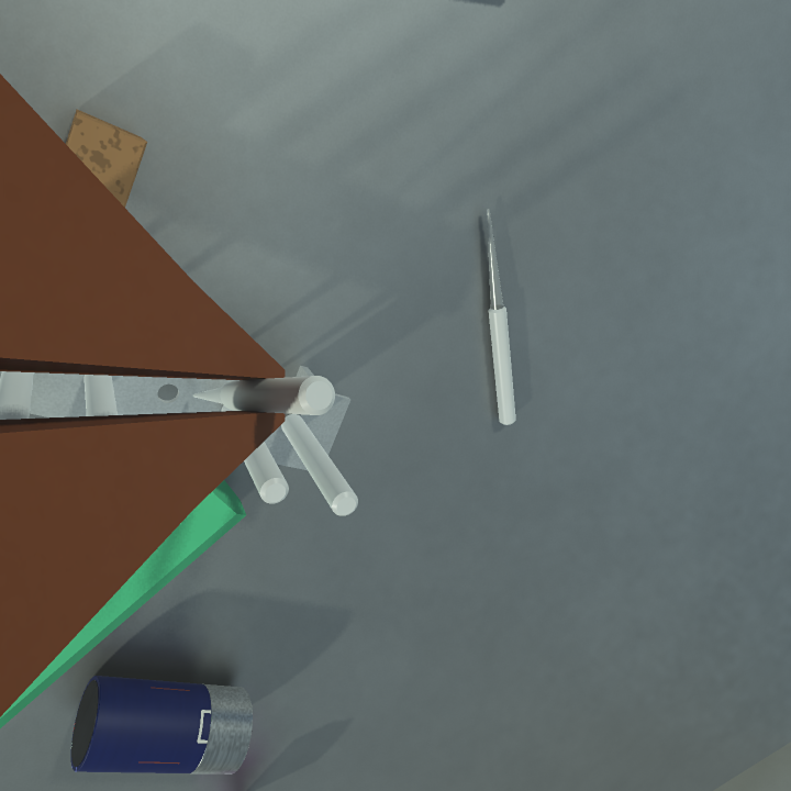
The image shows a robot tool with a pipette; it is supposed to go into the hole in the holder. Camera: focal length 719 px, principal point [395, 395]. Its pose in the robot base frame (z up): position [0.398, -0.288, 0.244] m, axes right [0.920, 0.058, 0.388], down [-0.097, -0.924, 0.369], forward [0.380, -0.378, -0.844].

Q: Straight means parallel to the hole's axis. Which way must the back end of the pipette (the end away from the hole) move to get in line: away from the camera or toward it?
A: Away from the camera

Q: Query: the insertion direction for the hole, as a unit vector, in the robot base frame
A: [0.00, 0.00, -1.00]

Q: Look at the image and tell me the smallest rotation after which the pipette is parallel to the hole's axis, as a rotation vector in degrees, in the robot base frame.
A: [21, -7, 0]

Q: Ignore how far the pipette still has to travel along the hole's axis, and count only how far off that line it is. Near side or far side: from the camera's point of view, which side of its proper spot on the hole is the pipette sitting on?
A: Far side

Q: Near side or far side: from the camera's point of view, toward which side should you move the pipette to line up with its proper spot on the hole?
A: Near side

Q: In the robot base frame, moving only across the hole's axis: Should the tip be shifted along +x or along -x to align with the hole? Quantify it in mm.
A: 7 mm -x

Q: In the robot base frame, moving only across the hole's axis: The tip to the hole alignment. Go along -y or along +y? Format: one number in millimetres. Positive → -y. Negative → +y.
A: 0
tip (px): [194, 395]
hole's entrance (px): [168, 393]
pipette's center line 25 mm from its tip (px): [217, 395]
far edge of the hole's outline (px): [171, 402]
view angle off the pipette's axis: 13 degrees
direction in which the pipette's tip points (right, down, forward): [-0.48, 0.00, 0.87]
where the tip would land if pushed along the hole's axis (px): [192, 390]
